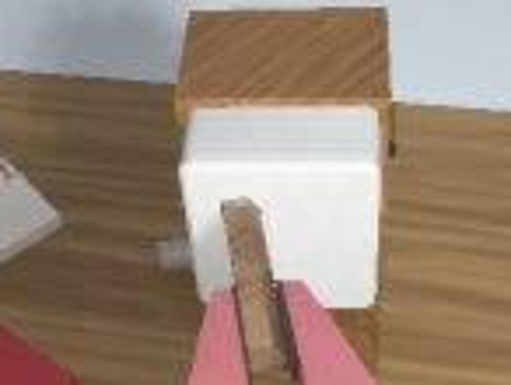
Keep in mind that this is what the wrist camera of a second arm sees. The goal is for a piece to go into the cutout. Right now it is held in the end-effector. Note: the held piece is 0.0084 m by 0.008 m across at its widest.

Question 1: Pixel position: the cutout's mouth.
(240, 212)
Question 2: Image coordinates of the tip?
(240, 217)
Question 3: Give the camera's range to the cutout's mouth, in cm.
21.9 cm
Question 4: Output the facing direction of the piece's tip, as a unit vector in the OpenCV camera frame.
[-0.11, -0.71, 0.69]
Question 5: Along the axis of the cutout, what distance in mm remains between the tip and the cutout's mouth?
1 mm
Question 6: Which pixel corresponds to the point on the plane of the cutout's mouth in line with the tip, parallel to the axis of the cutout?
(240, 213)
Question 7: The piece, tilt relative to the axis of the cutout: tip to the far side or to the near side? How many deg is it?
far side, 1 deg
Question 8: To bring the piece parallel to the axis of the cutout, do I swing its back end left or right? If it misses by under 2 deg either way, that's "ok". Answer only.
left
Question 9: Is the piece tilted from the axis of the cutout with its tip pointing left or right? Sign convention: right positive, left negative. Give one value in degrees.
-12
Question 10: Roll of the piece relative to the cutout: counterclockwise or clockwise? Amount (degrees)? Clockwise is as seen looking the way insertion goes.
Hard to tell from this view: somewhere between 28 deg clockwise and 4 deg counterclockwise. I'd look again from closer, or from another side.
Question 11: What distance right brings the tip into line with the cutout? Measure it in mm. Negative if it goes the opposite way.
0
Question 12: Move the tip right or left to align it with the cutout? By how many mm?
0 mm
